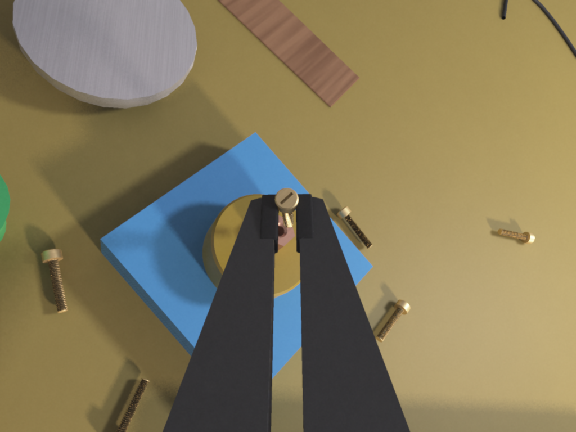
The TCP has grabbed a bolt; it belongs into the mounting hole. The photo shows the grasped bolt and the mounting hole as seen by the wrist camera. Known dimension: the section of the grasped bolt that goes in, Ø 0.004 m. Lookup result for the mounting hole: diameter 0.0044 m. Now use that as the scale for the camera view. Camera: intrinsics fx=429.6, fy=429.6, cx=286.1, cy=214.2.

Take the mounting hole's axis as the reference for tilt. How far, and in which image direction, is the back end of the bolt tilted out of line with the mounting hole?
22.4° to the left
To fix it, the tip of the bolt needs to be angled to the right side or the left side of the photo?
It needs to be angled to the left side.
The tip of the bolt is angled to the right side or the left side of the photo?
It is angled to the right side.
